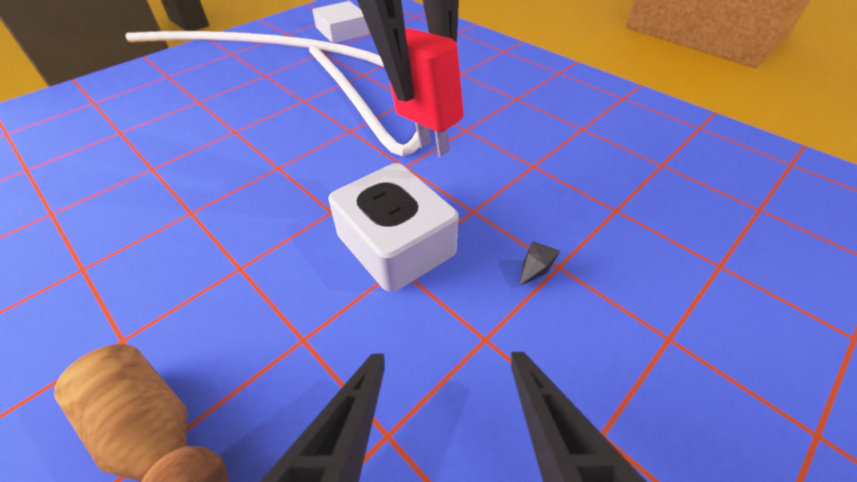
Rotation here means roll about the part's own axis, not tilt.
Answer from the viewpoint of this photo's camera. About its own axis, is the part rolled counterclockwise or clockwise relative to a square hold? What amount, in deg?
counterclockwise, 2 deg

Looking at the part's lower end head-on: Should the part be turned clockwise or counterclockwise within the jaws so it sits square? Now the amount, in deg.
counterclockwise, 2 deg
